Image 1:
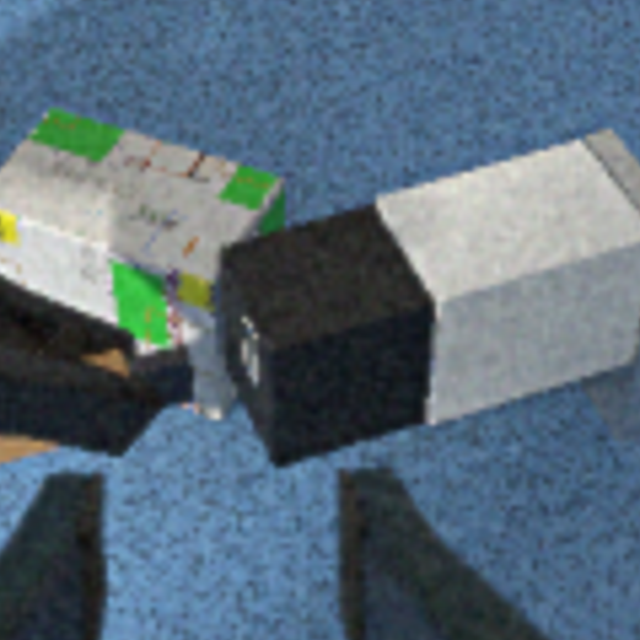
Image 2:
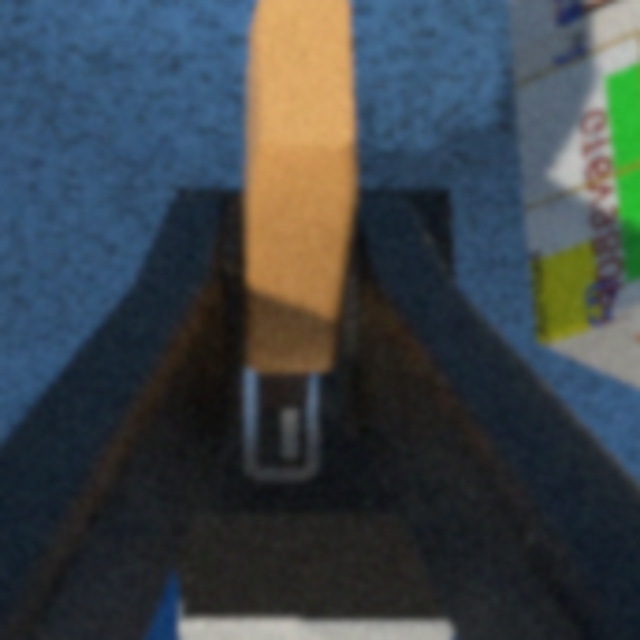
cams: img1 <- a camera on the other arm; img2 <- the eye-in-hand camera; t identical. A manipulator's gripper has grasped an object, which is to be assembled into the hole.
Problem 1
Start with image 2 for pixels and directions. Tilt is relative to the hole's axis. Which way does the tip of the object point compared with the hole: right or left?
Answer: Left
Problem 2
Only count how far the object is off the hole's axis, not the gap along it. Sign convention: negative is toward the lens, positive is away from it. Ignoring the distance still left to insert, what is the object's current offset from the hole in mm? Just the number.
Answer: 1.0
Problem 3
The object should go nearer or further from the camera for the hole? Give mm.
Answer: Nearer, 1.0 mm.
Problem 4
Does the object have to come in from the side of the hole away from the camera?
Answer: Yes
